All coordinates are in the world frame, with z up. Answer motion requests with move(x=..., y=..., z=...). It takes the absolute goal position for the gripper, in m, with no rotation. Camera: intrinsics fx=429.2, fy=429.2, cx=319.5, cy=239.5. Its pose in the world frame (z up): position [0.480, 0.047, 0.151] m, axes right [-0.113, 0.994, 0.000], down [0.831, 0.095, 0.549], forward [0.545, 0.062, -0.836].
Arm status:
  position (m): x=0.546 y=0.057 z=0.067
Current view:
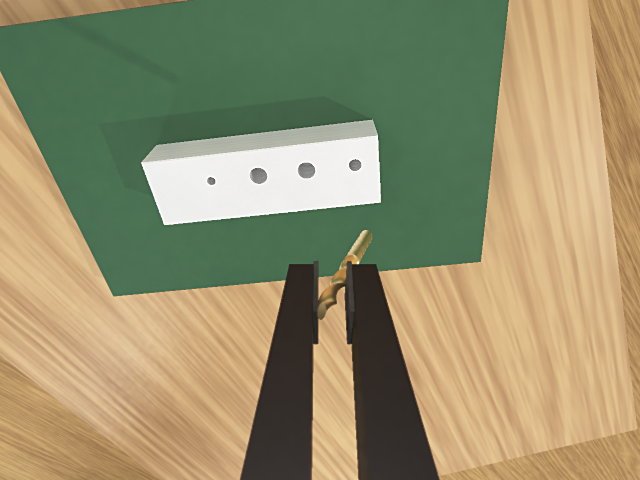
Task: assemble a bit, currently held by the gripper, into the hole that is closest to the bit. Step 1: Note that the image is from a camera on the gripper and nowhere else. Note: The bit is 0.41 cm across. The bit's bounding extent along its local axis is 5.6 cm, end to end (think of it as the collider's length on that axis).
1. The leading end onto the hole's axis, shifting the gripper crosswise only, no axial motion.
move(x=0.541, y=0.056, z=0.067)
